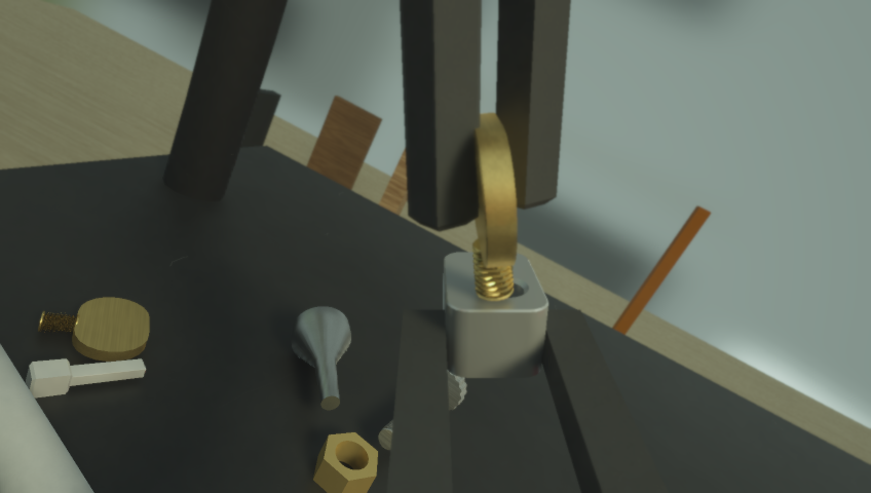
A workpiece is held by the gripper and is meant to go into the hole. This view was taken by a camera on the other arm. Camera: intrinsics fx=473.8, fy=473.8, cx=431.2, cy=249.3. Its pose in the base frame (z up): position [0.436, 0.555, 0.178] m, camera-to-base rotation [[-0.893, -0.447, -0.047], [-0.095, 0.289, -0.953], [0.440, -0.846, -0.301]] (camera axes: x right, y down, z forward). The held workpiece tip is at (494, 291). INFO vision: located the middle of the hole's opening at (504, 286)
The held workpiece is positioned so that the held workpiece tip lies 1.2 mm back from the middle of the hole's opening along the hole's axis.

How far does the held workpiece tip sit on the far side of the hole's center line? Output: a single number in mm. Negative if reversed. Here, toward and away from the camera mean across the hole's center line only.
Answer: -5.8

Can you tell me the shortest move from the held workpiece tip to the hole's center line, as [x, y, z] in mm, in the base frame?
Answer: [-2.3, -5.6, 1.7]

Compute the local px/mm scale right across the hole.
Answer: 3.8

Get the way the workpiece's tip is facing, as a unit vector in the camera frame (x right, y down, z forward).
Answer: [0.11, 0.89, 0.45]

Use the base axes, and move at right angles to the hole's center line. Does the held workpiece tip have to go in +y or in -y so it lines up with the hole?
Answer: -y

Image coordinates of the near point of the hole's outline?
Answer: (503, 295)

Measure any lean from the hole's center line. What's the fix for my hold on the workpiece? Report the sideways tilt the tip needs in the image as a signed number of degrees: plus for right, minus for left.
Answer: -5°

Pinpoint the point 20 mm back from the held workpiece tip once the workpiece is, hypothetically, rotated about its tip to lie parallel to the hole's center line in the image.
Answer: (498, 217)

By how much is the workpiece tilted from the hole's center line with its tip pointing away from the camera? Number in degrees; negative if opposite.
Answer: 5

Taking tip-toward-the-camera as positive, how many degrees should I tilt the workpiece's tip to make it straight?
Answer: 5 degrees

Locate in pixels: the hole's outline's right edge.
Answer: (524, 287)

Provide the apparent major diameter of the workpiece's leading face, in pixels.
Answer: 37

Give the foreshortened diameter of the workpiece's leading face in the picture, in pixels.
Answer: 20

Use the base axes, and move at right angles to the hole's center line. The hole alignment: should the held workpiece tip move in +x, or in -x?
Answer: -x

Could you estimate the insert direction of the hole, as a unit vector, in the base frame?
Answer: [-0.43, -0.10, -0.90]

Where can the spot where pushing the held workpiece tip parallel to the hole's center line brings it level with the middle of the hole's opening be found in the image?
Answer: (494, 295)
